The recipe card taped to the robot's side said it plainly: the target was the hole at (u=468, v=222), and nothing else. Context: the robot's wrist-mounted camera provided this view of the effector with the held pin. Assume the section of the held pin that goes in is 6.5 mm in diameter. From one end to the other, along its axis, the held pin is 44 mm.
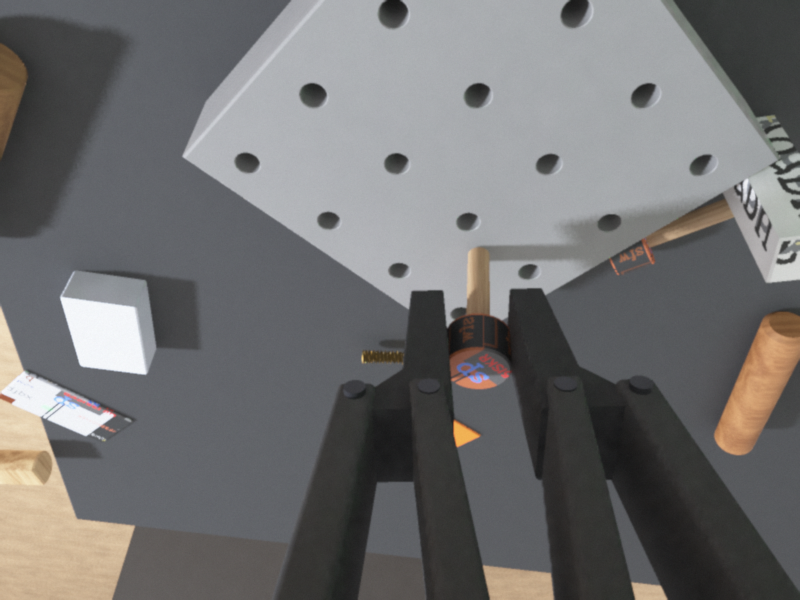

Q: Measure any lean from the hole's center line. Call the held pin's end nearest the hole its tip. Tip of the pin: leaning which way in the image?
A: Right
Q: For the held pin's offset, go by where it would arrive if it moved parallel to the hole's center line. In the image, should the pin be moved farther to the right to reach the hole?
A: No
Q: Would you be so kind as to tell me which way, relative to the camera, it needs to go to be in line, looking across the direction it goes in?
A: Toward the camera
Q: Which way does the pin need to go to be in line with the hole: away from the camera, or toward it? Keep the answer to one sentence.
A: It needs to go toward the camera.
